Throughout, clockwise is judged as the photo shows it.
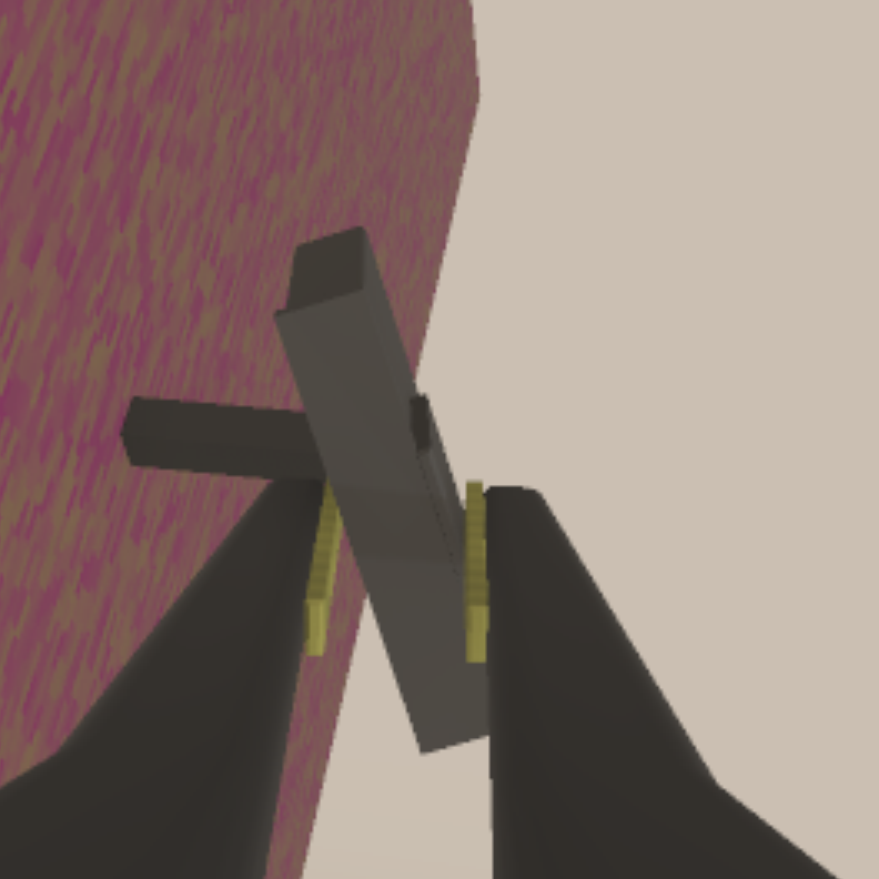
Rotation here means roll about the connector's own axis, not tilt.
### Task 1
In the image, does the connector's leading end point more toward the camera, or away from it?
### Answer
away
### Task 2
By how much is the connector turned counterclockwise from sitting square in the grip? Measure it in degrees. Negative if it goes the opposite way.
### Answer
19.2
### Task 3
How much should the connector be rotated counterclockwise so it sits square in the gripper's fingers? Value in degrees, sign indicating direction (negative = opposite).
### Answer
-19.2
